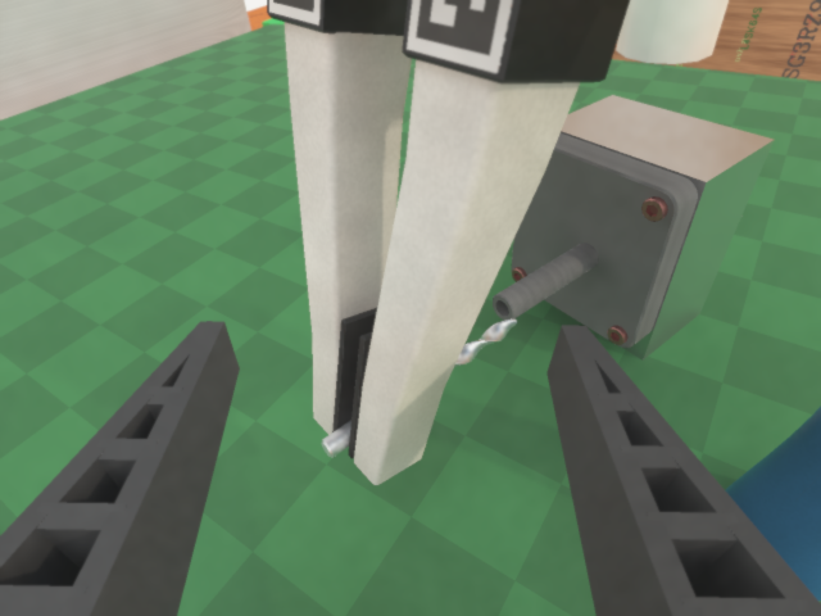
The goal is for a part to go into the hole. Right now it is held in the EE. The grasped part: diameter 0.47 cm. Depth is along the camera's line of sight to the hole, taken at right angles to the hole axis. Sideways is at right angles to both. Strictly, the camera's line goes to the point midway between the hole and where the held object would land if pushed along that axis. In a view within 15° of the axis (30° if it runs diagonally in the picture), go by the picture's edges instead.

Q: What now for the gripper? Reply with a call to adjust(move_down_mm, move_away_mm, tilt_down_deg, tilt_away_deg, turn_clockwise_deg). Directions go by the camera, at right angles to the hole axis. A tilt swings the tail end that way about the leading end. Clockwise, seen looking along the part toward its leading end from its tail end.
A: adjust(-4.8, 4.8, -1, 1, 0)
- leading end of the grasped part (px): [511, 322]
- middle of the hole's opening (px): [502, 308]
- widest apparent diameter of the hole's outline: 18 px
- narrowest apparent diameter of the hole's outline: 10 px
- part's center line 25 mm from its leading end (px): [444, 368]
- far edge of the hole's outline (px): [497, 311]
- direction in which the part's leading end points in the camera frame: [0.78, -0.45, 0.44]
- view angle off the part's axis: 54°
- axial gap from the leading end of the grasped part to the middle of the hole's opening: 3.2 mm
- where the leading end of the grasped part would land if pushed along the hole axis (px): [520, 317]
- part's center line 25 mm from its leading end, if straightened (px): [442, 367]
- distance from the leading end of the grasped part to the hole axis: 6.8 mm
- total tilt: 2°
